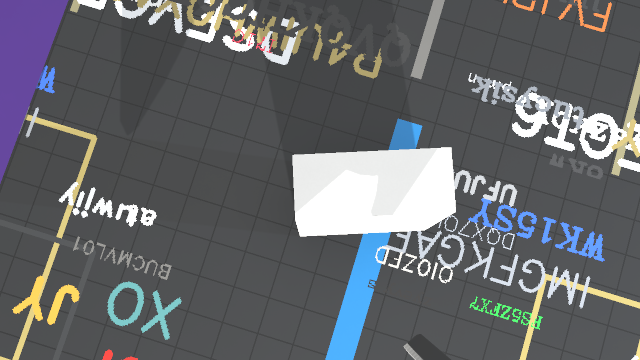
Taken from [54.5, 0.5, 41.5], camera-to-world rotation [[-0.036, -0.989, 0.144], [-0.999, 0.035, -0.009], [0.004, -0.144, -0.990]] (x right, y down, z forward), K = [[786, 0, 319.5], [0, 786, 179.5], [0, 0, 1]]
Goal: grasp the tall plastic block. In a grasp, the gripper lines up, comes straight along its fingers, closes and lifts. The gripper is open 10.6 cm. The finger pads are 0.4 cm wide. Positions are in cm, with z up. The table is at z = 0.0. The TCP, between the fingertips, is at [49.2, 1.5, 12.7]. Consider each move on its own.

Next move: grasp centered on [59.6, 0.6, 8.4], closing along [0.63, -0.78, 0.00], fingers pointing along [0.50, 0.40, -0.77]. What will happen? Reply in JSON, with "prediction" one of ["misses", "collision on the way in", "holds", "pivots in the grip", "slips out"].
{"prediction": "slips out"}

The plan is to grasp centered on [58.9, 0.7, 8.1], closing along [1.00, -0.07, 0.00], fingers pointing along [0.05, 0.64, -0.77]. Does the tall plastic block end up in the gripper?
Yes

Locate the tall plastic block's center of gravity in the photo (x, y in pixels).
[366, 197]
